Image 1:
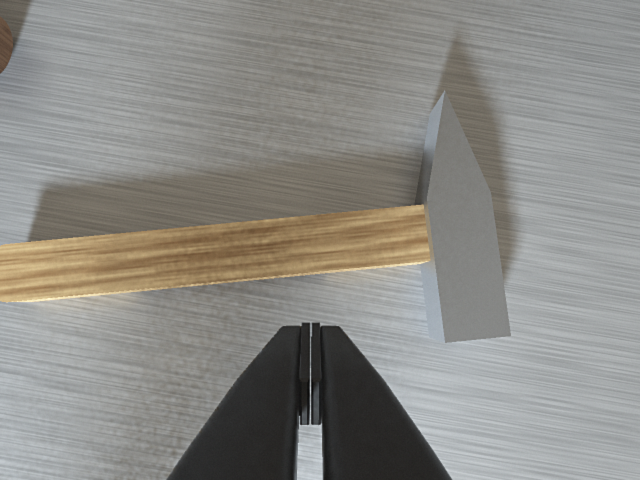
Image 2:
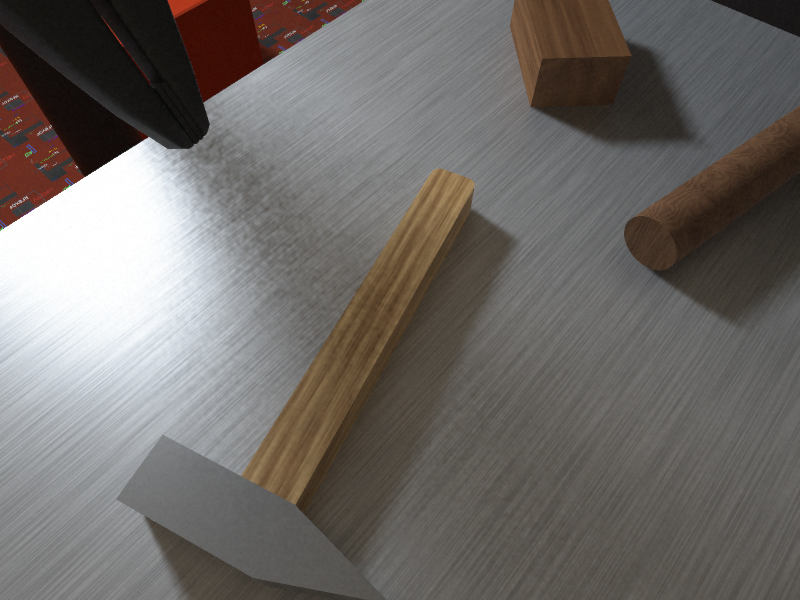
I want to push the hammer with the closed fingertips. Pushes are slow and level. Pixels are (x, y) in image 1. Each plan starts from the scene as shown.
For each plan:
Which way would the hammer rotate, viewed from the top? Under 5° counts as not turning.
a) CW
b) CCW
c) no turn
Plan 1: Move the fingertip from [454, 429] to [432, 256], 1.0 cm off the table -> c
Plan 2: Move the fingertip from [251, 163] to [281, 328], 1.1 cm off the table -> b
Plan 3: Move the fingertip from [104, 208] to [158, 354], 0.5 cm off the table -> b
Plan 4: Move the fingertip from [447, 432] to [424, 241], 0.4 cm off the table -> c
